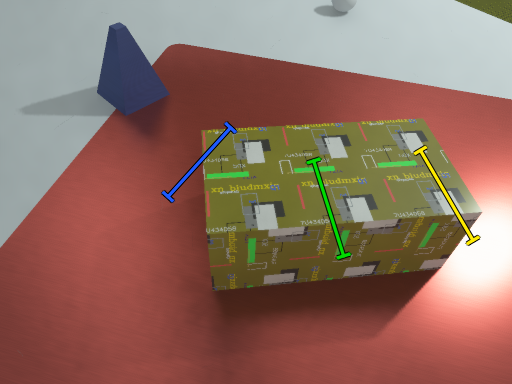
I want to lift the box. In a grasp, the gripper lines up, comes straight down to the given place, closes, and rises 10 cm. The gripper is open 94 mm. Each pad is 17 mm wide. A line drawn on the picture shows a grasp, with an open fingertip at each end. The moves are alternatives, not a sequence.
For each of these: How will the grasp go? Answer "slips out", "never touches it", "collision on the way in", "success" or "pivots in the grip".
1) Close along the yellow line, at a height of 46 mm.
collision on the way in
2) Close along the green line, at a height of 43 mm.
collision on the way in
